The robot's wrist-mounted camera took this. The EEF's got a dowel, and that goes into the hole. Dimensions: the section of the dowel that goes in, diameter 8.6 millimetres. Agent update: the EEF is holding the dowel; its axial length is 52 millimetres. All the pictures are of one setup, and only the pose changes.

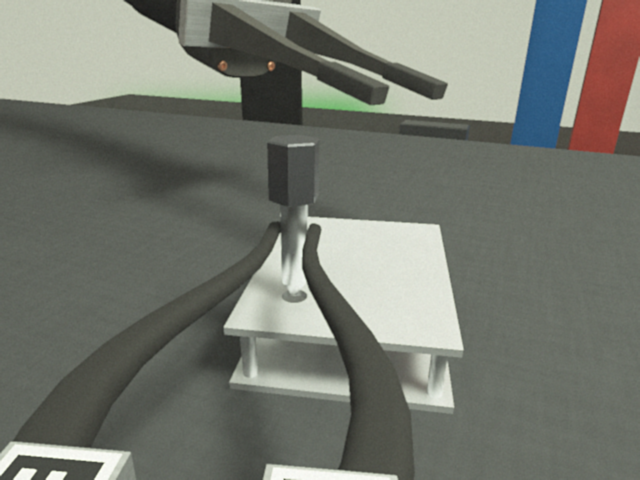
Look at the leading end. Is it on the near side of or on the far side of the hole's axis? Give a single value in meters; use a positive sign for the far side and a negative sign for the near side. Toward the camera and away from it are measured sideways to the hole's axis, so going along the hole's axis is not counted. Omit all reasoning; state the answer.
-0.001

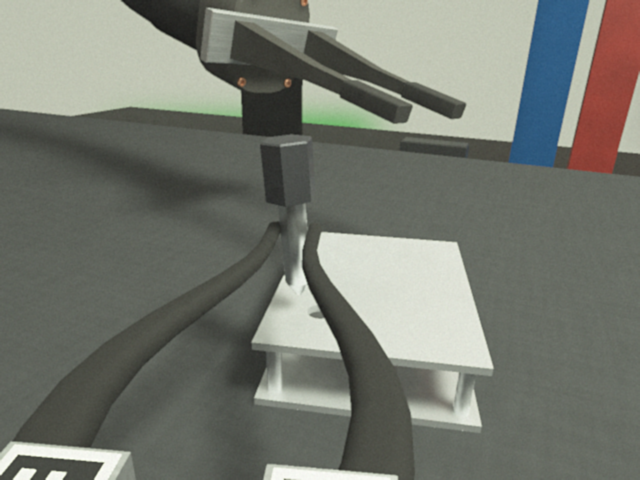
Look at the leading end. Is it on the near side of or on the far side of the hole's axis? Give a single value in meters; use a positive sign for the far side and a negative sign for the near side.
0.001

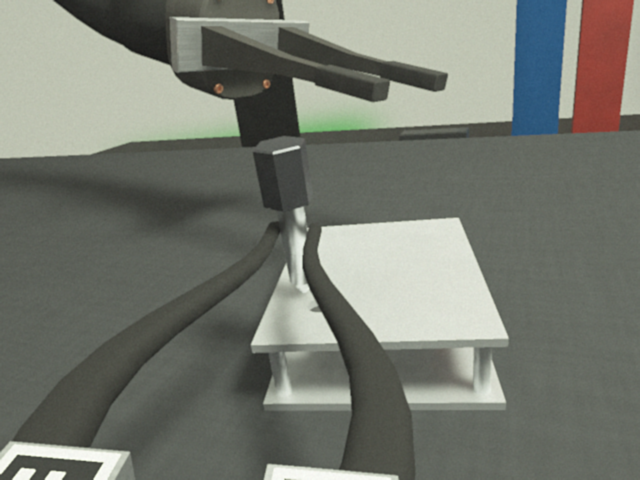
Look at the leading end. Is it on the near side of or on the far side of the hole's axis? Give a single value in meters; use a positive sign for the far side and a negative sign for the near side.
0.009

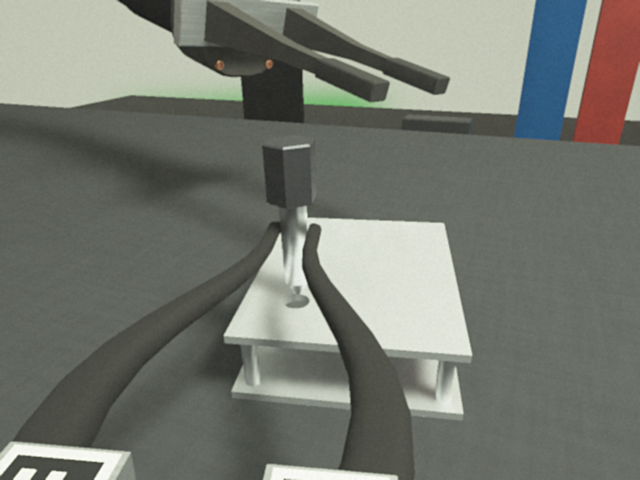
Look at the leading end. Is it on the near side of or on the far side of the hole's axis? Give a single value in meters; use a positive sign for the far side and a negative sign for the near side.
0.004

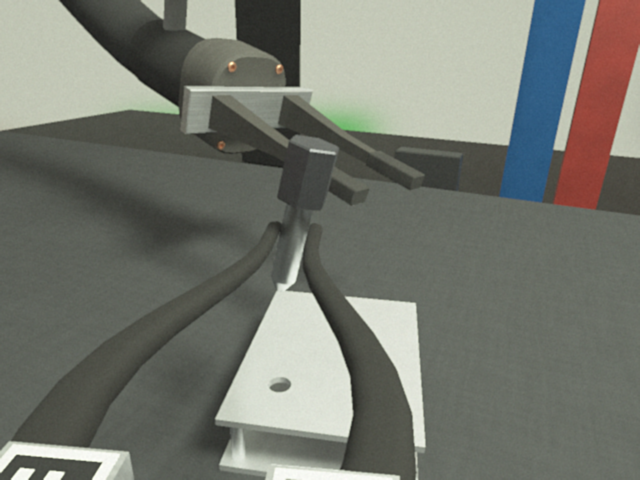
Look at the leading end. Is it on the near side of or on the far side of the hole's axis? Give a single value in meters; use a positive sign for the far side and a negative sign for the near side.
-0.003

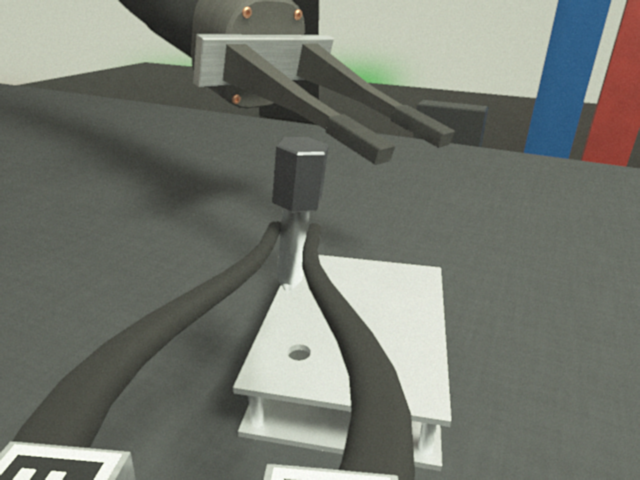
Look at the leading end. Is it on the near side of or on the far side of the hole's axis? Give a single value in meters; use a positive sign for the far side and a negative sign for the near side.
0.001

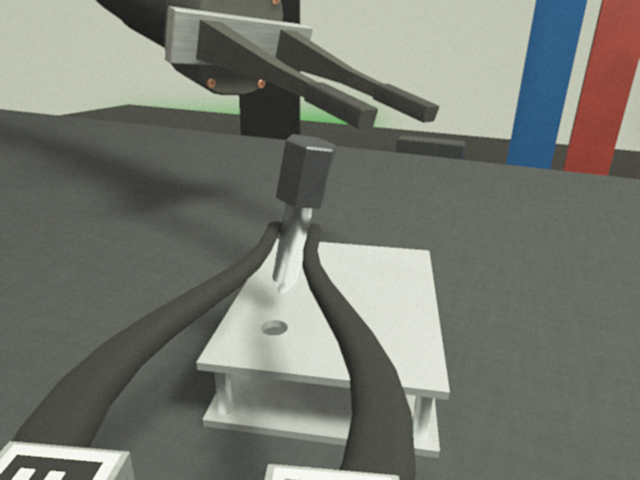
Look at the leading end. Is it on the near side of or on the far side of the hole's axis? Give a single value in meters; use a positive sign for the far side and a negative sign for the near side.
0.010

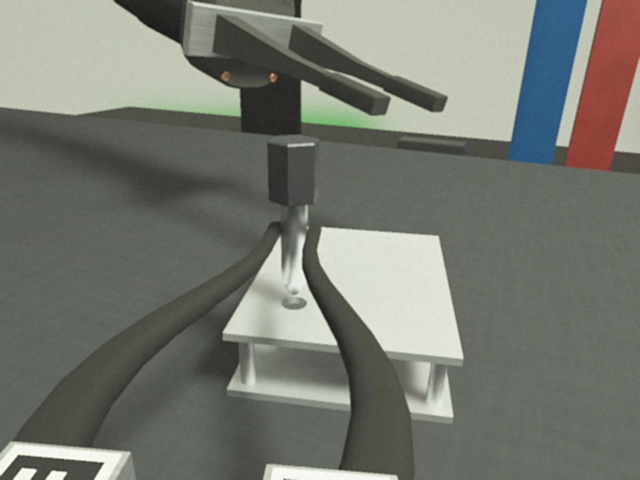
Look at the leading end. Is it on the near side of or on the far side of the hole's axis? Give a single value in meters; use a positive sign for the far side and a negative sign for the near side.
0.000
